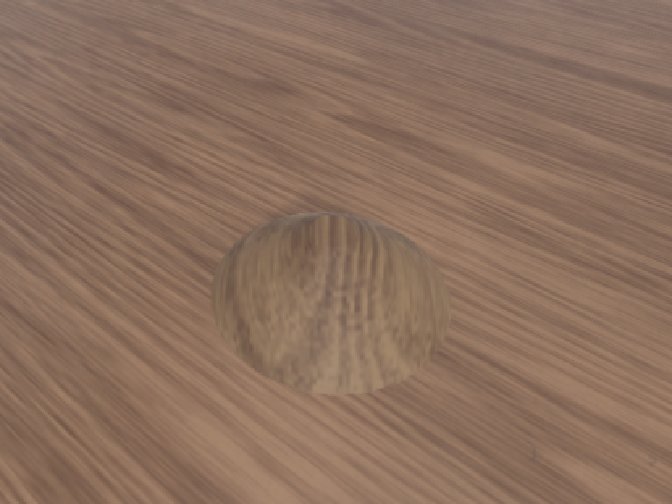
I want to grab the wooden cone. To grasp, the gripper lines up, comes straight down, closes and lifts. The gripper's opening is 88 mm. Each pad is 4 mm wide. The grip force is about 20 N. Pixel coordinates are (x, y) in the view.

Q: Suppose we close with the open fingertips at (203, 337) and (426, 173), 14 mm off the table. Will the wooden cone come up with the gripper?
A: No.
